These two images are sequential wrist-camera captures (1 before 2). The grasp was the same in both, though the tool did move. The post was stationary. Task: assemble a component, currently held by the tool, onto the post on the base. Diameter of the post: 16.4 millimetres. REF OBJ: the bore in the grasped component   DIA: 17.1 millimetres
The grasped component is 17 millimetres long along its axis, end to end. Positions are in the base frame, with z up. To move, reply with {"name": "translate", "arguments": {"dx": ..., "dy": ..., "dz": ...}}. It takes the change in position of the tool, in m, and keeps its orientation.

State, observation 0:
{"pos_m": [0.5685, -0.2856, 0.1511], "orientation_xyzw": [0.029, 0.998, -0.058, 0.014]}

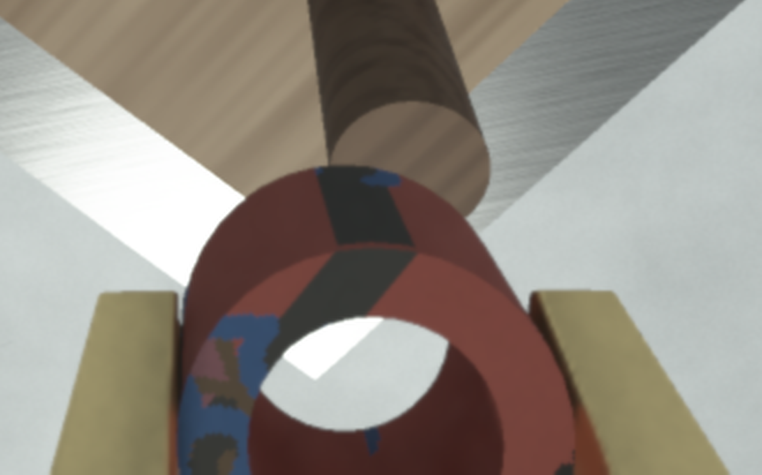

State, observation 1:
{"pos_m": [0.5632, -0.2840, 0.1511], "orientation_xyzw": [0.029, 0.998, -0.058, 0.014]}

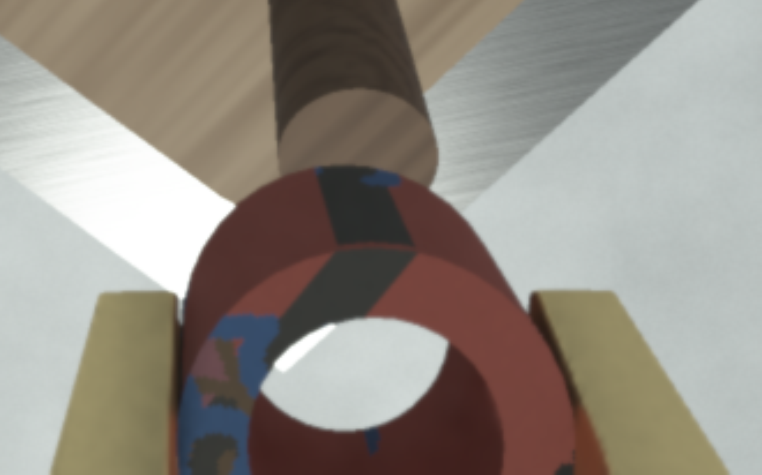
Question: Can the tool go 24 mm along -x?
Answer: {"name": "translate", "arguments": {"dx": -0.0240, "dy": 0.0000, "dz": 0.0000}}

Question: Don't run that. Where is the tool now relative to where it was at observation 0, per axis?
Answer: [-0.0053, 0.0016, 0.0000]

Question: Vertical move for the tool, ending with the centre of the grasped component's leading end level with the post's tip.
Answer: {"name": "translate", "arguments": {"dx": 0.0000, "dy": 0.0000, "dz": -0.0249}}
